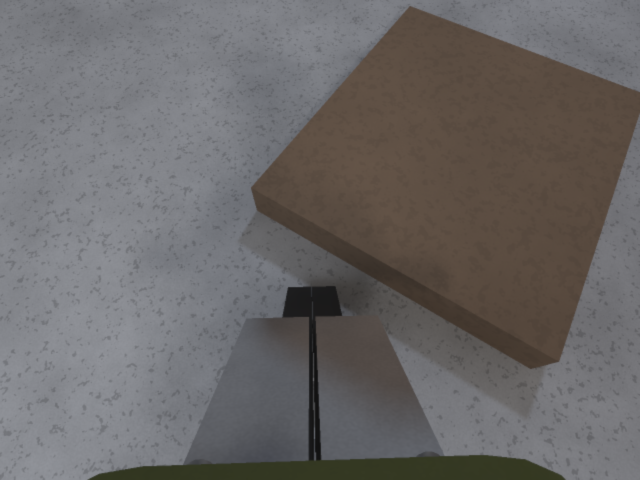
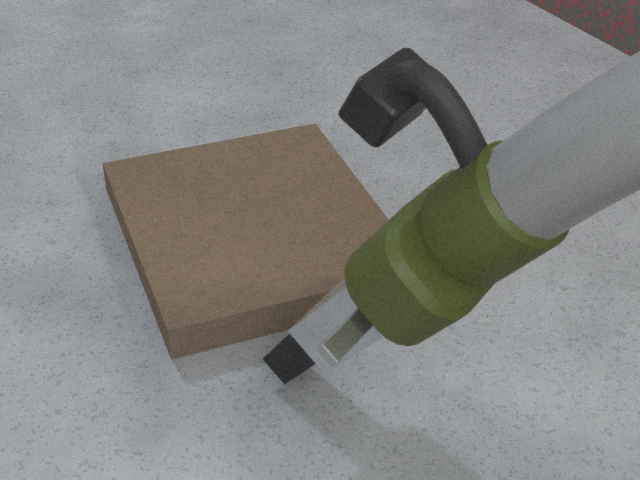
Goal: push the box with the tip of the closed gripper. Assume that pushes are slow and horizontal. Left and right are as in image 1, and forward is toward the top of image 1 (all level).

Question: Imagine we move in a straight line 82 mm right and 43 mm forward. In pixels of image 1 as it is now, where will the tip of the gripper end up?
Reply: (465, 226)

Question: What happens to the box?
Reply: It slides, and turns counterclockwise by about 15° (seen from above).

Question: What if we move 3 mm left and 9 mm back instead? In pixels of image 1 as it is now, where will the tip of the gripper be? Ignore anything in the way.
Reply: (306, 322)

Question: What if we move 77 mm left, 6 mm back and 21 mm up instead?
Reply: (128, 302)

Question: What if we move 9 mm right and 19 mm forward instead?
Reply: (331, 268)
